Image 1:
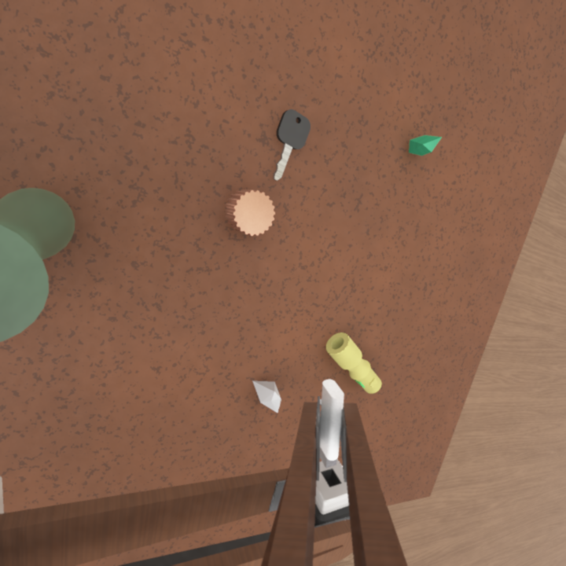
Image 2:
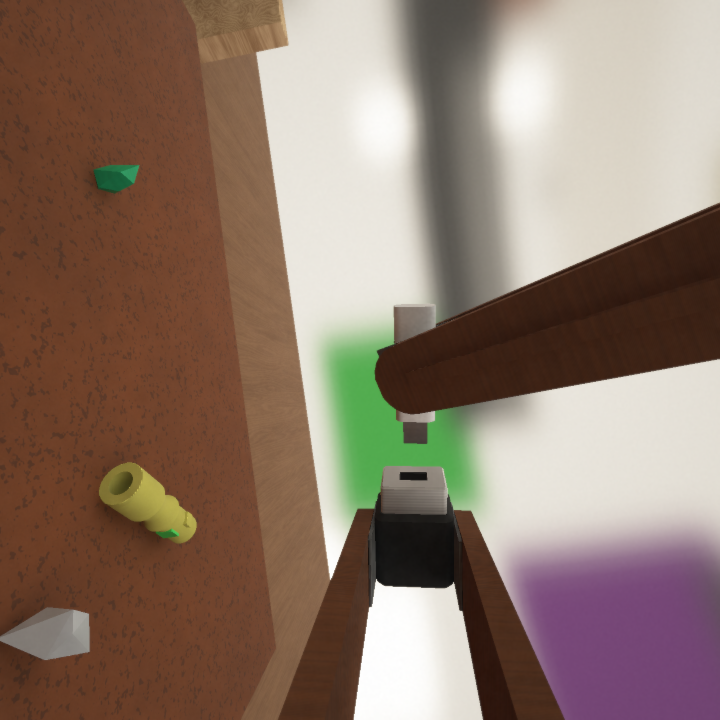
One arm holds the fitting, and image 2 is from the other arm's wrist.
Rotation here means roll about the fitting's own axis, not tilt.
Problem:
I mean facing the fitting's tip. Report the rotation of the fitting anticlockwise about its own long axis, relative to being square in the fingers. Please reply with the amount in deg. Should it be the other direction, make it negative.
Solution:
-26
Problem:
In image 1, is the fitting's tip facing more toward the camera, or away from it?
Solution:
away
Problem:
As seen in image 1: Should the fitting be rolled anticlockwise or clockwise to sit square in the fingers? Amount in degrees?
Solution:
clockwise, 26 deg
